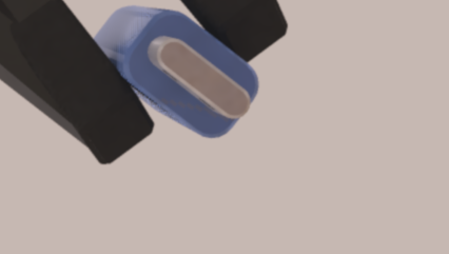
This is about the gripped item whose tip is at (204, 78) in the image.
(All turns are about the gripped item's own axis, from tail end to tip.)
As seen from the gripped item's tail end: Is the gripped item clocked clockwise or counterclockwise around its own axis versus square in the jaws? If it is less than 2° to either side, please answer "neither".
clockwise

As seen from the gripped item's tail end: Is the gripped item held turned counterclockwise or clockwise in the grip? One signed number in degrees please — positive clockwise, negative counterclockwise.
16

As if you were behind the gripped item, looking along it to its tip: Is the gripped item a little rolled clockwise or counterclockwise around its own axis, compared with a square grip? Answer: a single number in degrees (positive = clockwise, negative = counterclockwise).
16

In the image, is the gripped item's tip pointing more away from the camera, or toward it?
toward
